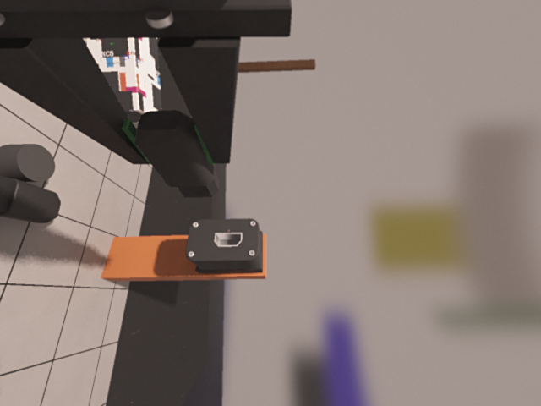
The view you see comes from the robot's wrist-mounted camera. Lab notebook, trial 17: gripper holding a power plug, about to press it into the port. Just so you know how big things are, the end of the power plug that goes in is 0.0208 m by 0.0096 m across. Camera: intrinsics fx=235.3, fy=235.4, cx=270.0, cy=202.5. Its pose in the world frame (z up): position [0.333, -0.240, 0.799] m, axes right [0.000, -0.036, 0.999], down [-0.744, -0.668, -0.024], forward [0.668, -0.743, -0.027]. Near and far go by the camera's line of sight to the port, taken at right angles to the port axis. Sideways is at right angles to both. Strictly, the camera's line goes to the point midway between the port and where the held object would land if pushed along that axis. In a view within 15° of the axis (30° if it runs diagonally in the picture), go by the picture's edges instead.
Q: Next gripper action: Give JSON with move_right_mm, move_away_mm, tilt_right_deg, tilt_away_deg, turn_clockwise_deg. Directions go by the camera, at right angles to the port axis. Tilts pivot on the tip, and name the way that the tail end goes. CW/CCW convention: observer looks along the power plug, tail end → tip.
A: {"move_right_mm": 0.0, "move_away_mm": -0.1, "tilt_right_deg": 0, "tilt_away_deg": 0, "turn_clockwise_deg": 0}
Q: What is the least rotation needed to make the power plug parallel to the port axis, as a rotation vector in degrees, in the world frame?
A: [0, 0, 0]
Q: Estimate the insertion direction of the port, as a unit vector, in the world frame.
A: [0.24, -0.97, 0.00]
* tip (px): [199, 189]
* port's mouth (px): [228, 239]
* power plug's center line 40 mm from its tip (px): [169, 136]
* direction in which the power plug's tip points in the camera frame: [0.03, 0.47, 0.88]
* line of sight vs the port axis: 22.8 degrees
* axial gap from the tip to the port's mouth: 79 mm
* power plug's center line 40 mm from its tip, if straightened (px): [168, 136]
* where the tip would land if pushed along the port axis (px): [228, 239]
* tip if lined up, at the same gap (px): [199, 189]
